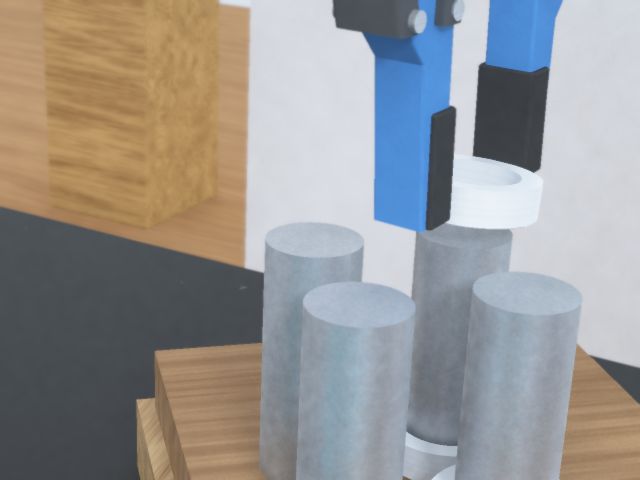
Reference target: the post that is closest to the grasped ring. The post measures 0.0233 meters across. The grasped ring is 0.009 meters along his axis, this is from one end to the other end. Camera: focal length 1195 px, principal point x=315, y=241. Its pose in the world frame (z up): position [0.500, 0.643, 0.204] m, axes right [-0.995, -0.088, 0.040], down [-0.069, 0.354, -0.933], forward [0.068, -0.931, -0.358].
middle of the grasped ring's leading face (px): x=463, y=207
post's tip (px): x=464, y=231
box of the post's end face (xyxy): [416, 215, 512, 248]
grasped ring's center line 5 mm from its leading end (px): x=466, y=187
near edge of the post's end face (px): x=463, y=248
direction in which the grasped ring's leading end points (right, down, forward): [-0.11, 0.95, 0.29]
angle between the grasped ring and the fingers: 8°
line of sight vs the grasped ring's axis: 76°
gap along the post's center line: 6 mm
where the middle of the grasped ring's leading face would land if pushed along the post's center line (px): x=461, y=231
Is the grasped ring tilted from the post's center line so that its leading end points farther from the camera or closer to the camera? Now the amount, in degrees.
4° closer
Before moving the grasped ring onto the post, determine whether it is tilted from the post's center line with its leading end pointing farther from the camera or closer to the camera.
closer
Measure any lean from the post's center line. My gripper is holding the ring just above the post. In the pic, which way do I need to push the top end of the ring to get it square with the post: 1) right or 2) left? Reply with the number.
2
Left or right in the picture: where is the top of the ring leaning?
Right
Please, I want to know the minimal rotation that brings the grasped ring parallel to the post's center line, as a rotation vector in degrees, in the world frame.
[-4, 4, 0]
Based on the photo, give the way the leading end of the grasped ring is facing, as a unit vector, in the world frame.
[0.06, 0.07, -1.00]
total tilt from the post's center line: 6°
